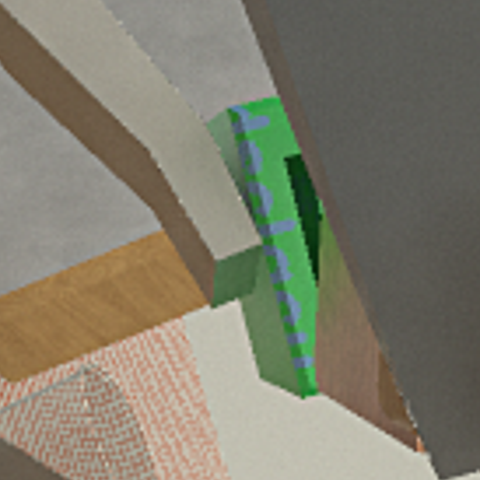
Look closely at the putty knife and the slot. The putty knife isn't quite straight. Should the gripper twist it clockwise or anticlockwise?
anticlockwise
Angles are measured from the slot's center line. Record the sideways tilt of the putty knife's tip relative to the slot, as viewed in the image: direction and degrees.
Right, 2°
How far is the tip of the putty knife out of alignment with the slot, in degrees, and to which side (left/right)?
2 degrees, right
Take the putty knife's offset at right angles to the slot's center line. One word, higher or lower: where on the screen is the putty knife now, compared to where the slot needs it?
lower
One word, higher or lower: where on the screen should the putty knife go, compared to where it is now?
higher
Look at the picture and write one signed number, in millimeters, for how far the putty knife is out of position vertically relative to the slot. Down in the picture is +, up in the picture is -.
+6 mm
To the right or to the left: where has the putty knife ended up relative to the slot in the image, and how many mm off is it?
To the left, 3 mm
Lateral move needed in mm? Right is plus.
3 mm
